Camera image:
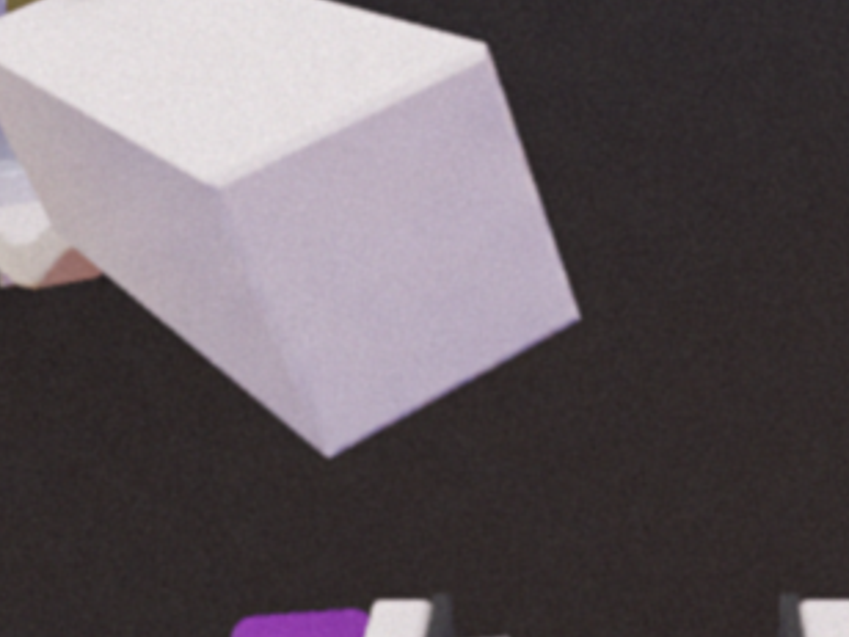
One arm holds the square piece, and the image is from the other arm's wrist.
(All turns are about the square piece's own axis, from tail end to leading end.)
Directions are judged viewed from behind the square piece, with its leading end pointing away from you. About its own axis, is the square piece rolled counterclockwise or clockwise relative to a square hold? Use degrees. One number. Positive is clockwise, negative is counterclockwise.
+16

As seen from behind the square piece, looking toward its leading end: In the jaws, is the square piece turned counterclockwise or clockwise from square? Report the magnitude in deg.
Clockwise, 16°

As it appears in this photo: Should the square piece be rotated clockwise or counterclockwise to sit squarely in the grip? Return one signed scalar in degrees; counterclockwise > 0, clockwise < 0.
-16
